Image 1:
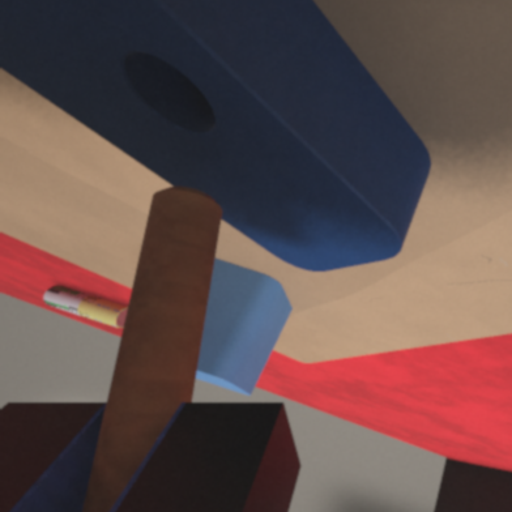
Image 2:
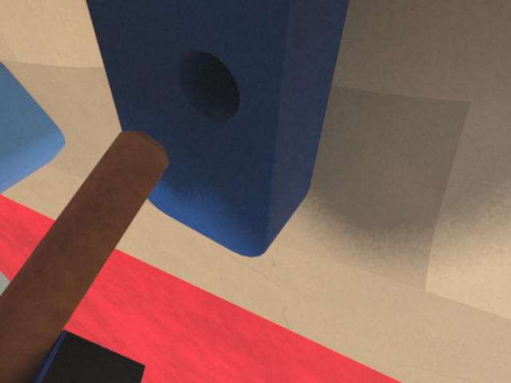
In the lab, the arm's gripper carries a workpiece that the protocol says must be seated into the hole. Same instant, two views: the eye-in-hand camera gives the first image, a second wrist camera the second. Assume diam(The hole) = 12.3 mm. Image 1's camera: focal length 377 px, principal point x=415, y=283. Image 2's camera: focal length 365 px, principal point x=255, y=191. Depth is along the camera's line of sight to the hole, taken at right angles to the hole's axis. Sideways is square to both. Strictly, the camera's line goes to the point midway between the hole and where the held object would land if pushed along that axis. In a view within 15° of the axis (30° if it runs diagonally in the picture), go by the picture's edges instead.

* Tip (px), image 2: x=148, y=143
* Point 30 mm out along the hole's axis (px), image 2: x=45, y=204
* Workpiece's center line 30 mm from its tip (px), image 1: x=154, y=388
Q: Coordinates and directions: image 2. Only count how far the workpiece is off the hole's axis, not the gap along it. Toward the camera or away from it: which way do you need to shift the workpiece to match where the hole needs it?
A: Toward
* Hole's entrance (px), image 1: x=170, y=97
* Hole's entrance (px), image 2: x=207, y=89
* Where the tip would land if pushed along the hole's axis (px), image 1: x=213, y=166
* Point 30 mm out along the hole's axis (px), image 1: x=8, y=276
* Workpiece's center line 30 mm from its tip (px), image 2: x=40, y=301
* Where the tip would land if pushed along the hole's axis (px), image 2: x=175, y=123
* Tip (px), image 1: x=190, y=197
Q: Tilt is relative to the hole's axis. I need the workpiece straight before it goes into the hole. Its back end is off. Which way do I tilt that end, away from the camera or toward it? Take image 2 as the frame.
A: Toward the camera.
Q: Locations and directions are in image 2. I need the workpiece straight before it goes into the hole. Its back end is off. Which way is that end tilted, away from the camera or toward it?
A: Away from the camera.
